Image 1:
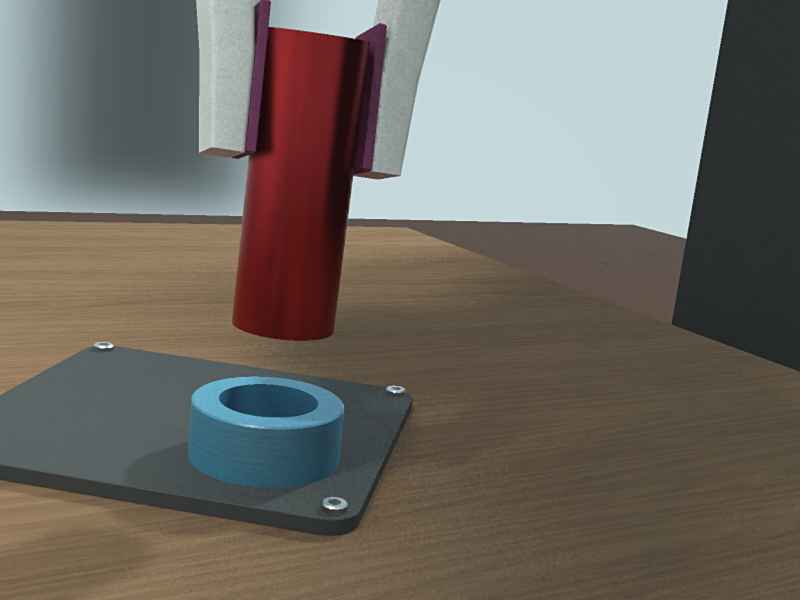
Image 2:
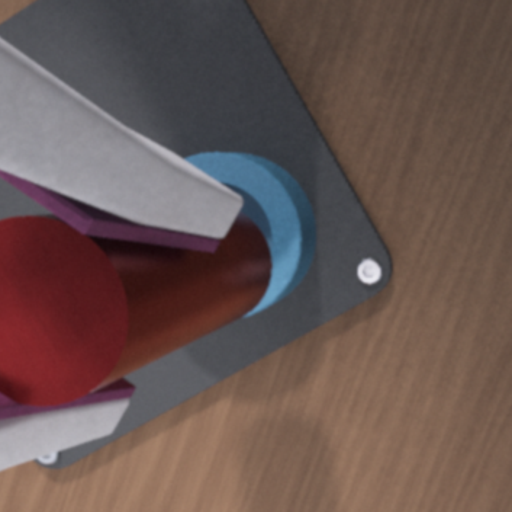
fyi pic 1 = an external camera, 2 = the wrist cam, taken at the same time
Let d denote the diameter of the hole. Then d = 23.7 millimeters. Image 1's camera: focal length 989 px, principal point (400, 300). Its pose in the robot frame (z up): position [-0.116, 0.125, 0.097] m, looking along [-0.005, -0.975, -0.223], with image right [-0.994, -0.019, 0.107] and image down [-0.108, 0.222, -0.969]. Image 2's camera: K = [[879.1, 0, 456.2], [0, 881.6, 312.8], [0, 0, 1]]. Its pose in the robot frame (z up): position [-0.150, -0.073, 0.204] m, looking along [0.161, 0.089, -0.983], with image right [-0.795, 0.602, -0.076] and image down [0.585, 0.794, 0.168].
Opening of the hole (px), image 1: (268, 400)
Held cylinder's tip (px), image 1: (283, 326)
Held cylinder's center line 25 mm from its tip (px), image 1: (295, 218)
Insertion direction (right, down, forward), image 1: [-0.11, 0.97, 0.22]
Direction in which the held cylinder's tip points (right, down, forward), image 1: [-0.13, 0.97, 0.21]
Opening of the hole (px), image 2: (218, 237)
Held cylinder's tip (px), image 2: (213, 264)
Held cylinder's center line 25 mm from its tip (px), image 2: (163, 277)
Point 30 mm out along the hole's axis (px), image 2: (162, 251)
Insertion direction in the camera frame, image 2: [0.08, -0.17, 0.98]
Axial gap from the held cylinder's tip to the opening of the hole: 20.2 mm
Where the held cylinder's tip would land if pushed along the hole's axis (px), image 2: (245, 253)
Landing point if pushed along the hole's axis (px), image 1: (276, 409)

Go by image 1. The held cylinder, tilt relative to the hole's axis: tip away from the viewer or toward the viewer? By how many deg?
0 degrees

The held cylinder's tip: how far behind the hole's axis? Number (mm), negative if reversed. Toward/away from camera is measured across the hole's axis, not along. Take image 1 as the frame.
-6.5

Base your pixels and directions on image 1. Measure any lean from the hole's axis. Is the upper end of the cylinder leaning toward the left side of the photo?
No
